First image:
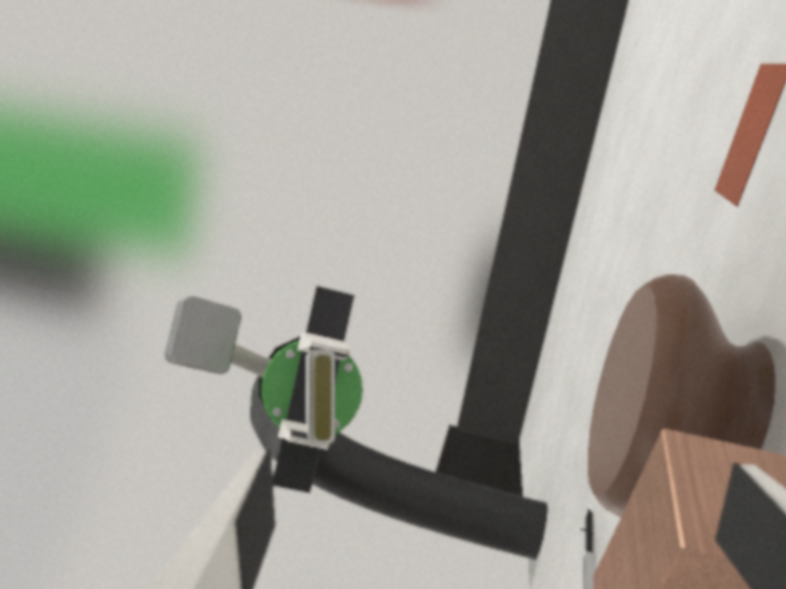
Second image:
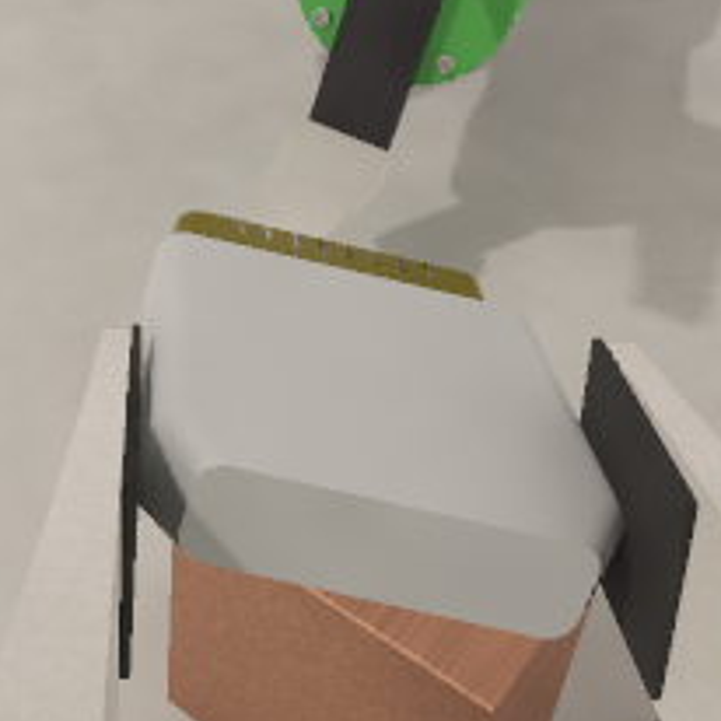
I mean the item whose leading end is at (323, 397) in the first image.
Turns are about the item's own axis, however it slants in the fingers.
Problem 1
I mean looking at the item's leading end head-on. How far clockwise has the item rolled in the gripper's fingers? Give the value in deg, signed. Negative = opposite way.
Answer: -12.7
